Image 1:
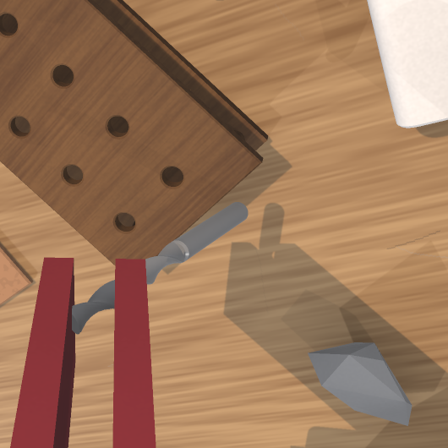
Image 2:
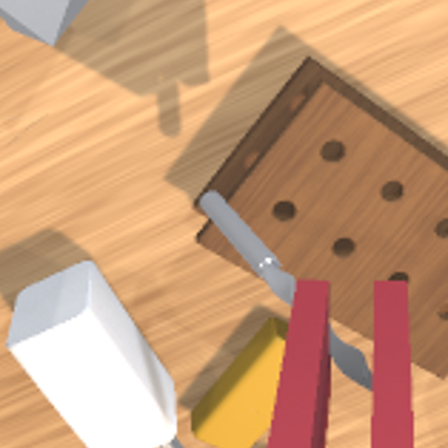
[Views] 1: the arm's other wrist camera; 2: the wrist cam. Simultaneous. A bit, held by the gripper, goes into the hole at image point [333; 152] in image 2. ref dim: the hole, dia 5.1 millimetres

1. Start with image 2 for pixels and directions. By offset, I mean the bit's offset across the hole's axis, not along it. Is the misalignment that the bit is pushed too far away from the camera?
Yes

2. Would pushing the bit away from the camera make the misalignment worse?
Yes

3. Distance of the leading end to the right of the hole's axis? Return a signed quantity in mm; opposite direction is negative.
-28.2

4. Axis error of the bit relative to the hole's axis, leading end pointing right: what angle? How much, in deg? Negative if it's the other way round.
-18

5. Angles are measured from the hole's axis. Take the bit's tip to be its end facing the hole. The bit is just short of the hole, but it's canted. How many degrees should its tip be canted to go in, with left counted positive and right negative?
-18°

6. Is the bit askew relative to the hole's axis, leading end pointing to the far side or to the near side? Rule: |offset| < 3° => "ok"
Near side

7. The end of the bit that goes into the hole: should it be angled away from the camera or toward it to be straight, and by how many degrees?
Away from the camera, 8°

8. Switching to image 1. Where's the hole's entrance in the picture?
(124, 223)

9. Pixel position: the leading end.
(239, 211)

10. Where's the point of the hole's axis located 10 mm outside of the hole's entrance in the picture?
(114, 240)

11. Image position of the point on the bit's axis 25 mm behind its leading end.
(186, 246)

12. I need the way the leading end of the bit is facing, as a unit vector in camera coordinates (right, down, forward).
[0.60, -0.28, 0.75]

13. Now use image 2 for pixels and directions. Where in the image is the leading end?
(209, 200)

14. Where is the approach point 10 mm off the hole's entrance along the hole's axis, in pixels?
(342, 172)

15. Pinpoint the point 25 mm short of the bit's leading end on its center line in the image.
(261, 259)

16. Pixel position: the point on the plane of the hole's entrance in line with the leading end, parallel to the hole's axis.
(208, 196)

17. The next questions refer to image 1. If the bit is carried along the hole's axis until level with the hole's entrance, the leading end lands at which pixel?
(240, 207)
